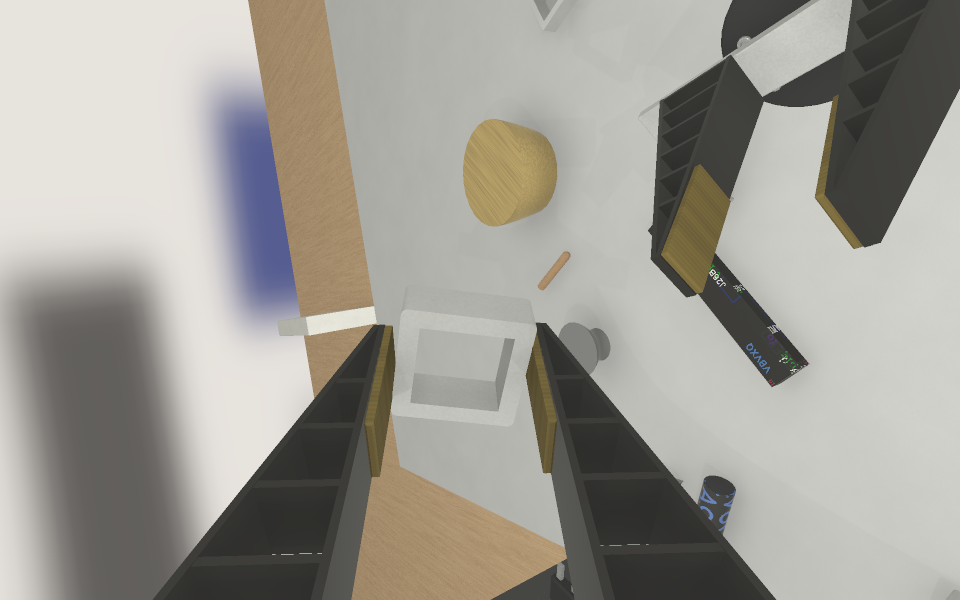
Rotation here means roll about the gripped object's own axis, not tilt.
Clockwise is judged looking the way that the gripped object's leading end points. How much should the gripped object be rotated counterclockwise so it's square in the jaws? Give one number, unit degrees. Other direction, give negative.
+9
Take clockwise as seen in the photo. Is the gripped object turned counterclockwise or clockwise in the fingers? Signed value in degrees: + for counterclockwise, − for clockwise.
-9
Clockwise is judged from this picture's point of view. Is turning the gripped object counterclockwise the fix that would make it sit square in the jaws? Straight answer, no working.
yes
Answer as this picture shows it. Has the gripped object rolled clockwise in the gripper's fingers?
yes
